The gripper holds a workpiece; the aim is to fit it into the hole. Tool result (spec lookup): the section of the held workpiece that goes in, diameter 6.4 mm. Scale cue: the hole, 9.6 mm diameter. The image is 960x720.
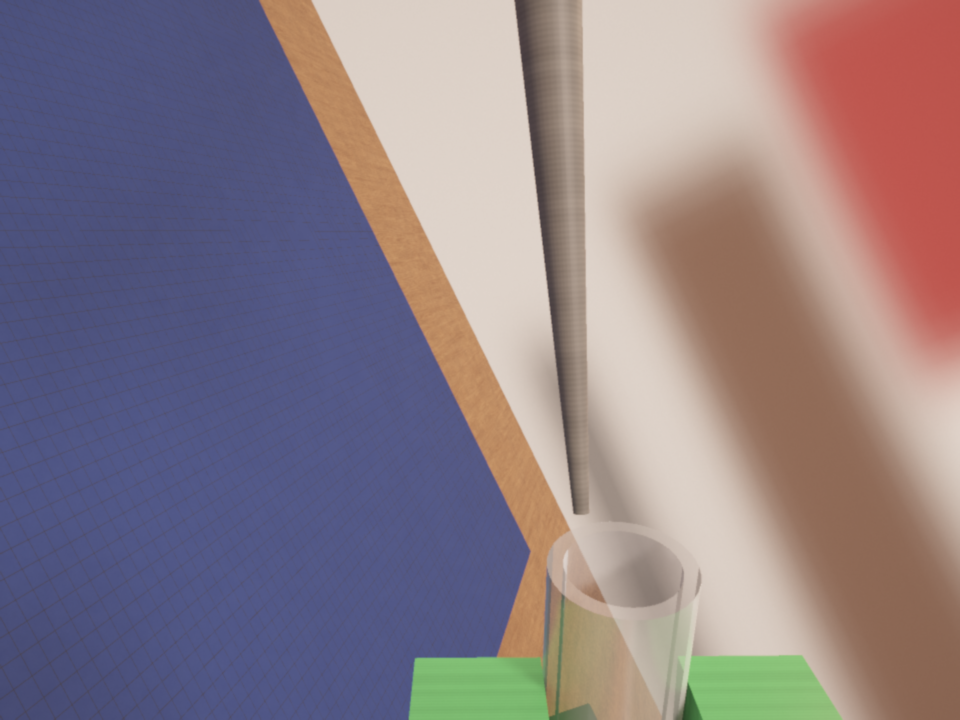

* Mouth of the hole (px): (623, 566)
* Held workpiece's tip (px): (581, 512)
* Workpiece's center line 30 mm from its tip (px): (556, 127)
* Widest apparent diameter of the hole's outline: 122 px
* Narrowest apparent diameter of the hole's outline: 75 px
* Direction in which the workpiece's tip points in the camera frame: [0.07, 0.99, 0.09]
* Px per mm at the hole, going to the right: 12.7
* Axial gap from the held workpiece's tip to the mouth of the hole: 0.004 m
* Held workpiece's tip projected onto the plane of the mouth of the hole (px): (578, 558)

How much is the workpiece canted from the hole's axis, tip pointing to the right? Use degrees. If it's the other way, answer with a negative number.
8

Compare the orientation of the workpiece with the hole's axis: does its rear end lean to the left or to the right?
Left

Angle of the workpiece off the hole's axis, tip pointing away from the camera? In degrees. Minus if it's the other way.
-18

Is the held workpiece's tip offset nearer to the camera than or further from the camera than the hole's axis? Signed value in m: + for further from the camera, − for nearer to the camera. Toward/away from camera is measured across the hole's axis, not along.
0.000

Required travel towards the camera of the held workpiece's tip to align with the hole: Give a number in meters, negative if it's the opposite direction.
0.000
